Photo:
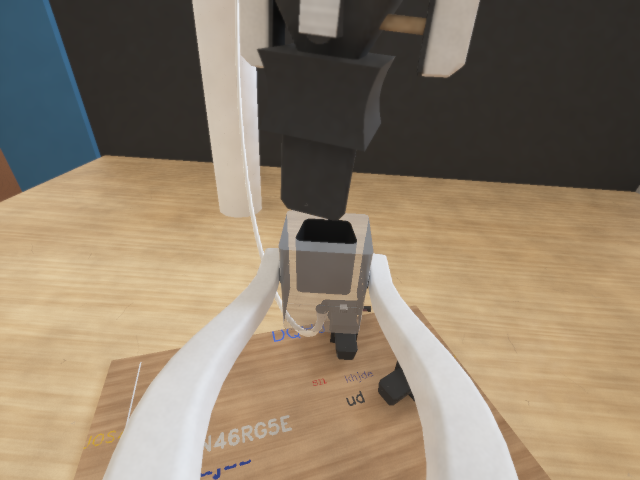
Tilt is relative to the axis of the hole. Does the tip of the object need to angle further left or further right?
Further right

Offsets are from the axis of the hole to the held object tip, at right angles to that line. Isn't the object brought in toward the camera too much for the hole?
Yes

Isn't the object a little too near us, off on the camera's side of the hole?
Yes

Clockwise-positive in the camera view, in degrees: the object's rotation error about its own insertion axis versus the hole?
14.7°

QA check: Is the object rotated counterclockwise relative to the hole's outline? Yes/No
No

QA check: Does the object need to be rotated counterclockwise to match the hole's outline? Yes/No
Yes

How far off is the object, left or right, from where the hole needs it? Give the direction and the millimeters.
3.6 mm left
